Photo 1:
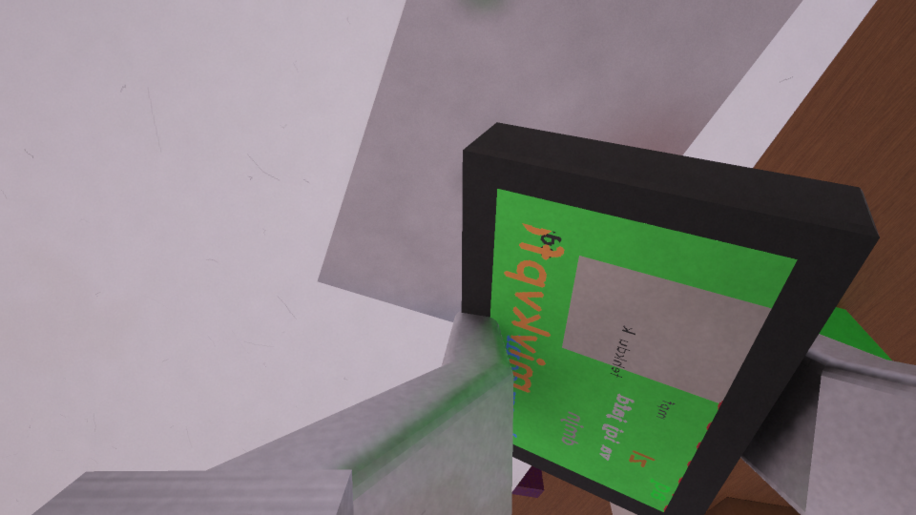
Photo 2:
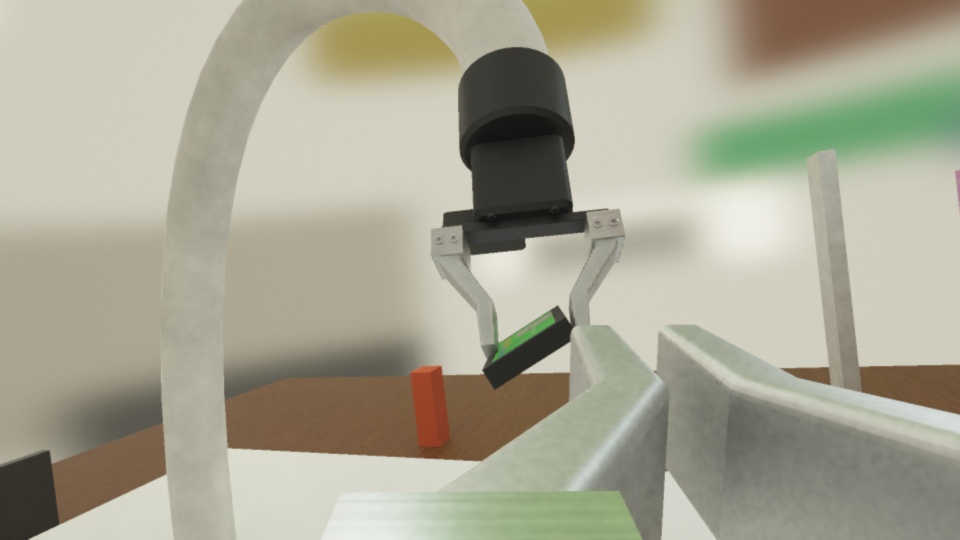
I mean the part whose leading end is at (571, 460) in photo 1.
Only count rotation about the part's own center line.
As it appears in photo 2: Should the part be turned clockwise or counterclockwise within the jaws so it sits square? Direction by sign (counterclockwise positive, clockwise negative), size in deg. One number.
-28
